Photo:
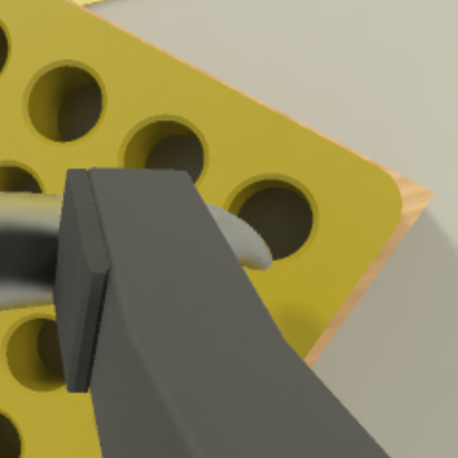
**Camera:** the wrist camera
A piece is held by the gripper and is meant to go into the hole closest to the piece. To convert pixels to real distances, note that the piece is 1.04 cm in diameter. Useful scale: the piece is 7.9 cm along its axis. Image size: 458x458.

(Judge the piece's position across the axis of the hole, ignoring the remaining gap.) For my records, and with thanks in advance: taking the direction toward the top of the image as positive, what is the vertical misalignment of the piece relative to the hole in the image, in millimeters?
-3.3 mm
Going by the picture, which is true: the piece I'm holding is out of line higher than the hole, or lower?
lower
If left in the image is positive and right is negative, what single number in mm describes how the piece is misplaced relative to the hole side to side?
+2.8 mm
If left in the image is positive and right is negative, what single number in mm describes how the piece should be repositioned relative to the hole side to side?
-2.8 mm
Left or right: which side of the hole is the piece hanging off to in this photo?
left
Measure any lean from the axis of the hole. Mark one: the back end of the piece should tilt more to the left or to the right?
right
